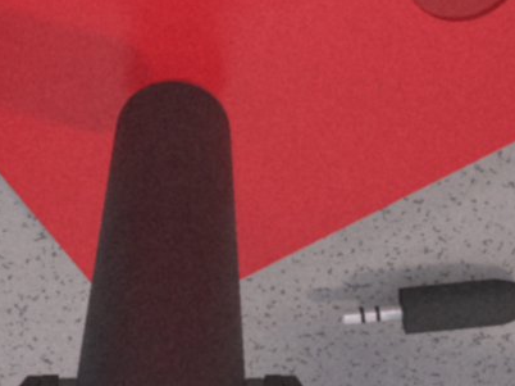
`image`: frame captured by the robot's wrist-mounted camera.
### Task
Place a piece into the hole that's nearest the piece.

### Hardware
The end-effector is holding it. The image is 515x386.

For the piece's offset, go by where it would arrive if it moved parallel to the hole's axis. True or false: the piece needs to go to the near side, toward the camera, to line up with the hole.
False
